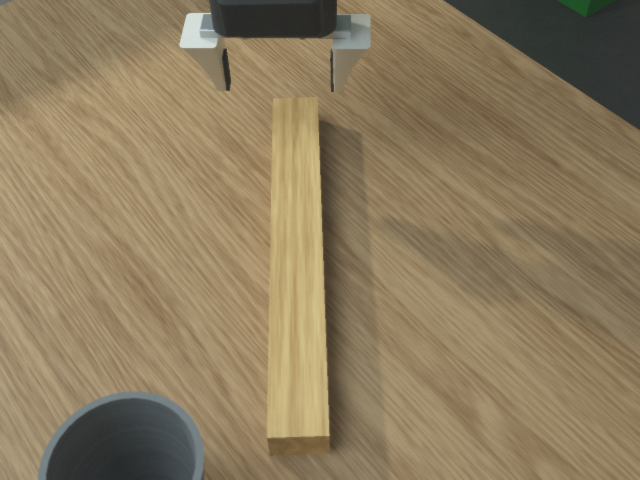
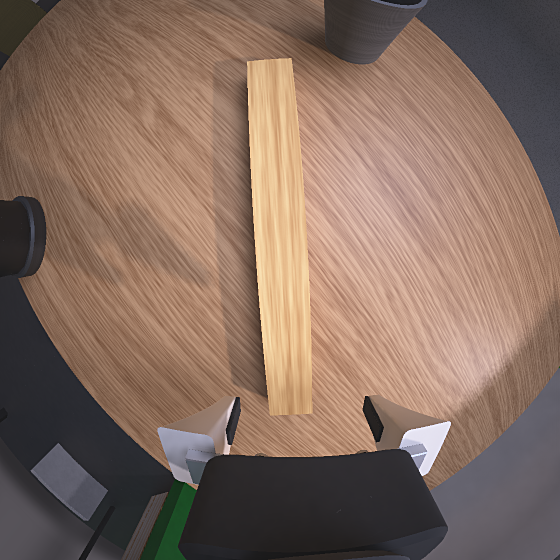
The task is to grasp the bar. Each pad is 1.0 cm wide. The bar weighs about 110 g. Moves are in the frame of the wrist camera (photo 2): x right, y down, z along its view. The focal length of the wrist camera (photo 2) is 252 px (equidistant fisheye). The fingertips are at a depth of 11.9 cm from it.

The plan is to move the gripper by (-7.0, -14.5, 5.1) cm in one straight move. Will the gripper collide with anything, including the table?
Yes

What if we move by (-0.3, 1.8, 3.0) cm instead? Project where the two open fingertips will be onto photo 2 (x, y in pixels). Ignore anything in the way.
(244, 406) and (343, 407)

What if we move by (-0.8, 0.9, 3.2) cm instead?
(235, 392) and (335, 393)

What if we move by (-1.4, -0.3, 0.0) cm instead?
(215, 397) and (339, 400)

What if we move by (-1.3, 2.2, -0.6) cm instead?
(217, 441) and (338, 444)
